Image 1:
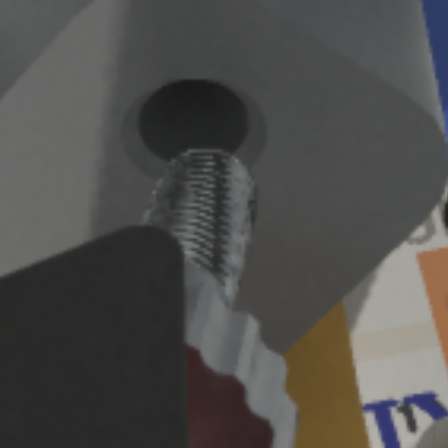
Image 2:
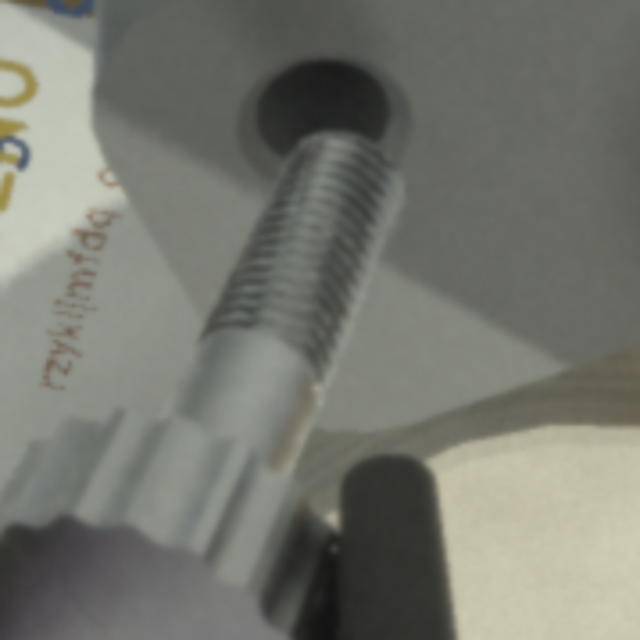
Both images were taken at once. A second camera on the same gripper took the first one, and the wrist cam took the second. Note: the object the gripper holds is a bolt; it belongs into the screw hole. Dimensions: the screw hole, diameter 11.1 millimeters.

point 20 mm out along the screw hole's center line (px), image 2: (340, 288)
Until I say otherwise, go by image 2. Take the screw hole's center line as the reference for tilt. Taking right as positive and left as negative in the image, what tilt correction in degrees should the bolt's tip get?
-19°
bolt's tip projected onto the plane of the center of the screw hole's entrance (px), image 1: (206, 140)
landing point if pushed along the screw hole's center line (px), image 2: (340, 119)
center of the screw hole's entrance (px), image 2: (324, 126)
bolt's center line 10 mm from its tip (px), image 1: (194, 237)
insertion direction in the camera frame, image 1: [0.00, -0.52, 0.85]
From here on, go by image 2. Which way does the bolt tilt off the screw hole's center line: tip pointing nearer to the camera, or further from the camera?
further
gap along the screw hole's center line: 7.9 mm
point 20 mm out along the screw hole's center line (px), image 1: (198, 275)
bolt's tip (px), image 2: (346, 180)
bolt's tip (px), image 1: (208, 193)
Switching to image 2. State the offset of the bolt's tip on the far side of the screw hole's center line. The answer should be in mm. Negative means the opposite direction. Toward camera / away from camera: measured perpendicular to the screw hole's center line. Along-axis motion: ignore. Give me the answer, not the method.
-0.6
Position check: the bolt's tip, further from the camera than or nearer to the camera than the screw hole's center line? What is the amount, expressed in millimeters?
nearer, 0.6 mm
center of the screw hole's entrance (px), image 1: (194, 133)
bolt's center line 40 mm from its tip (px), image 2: (183, 536)
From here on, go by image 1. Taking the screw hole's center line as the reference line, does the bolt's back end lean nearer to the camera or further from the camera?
nearer
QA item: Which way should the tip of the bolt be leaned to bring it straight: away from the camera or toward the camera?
The tip should be leaned 18° toward the camera.
